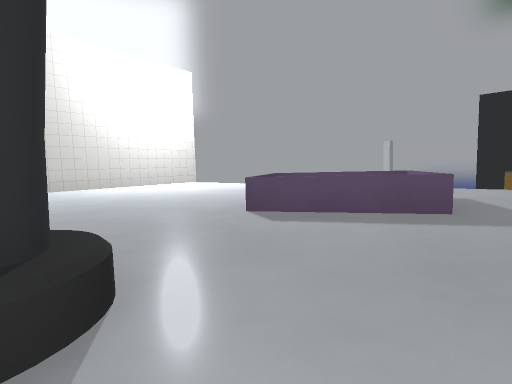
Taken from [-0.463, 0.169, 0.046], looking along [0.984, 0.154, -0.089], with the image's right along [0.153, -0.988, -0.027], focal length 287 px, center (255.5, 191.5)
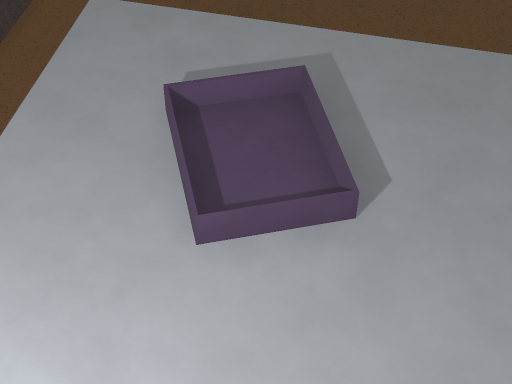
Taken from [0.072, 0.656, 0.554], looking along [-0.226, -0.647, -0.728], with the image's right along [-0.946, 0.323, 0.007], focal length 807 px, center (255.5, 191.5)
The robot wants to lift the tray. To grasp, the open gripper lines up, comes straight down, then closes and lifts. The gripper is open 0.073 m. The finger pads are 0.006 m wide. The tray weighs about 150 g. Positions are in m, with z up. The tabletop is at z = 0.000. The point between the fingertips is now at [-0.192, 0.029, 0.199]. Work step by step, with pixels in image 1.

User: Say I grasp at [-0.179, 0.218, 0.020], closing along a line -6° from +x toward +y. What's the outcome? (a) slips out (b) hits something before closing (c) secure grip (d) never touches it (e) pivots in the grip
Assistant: Open fingertips: [240, 195] and [260, 189]
Their height above the table: 0.020 m
Way in: a finger hits the tray at [256, 176].
Answer: b
